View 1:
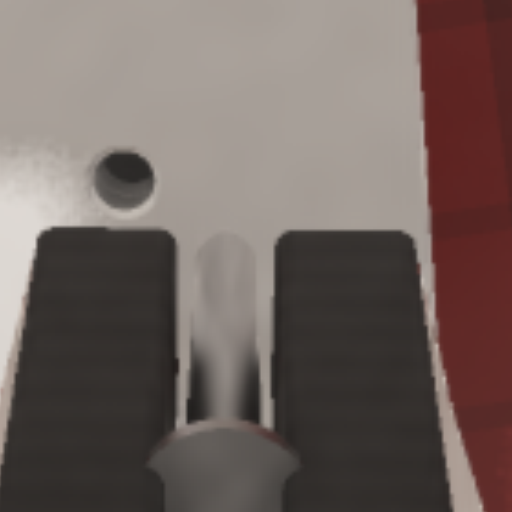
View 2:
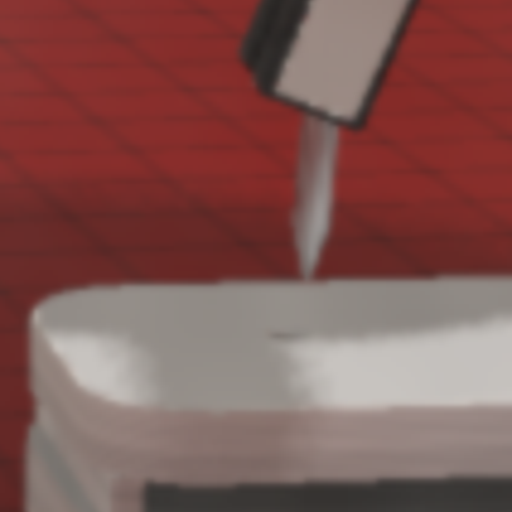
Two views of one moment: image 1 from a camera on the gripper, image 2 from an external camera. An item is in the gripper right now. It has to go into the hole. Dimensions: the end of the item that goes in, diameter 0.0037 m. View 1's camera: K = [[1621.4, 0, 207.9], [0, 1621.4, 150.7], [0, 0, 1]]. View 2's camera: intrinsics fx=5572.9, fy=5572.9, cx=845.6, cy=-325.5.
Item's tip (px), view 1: [225, 231]
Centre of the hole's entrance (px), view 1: [123, 182]
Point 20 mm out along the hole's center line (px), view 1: [95, 281]
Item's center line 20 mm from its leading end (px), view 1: [224, 358]
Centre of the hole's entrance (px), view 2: [291, 333]
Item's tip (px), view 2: [306, 278]
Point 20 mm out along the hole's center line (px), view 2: [300, 131]
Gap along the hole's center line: 4 mm
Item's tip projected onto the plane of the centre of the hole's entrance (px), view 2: [305, 315]
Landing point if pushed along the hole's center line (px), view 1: [226, 214]
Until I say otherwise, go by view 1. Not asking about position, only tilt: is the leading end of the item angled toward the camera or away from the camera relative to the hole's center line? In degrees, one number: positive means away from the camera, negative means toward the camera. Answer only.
-2
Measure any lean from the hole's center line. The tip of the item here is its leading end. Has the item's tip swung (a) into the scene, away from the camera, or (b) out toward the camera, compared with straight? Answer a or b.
b
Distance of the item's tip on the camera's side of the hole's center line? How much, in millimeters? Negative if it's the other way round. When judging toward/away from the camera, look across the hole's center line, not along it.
-1
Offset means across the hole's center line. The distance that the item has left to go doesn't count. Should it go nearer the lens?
Yes
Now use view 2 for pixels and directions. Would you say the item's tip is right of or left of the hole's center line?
Right
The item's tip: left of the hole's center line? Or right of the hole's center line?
Right
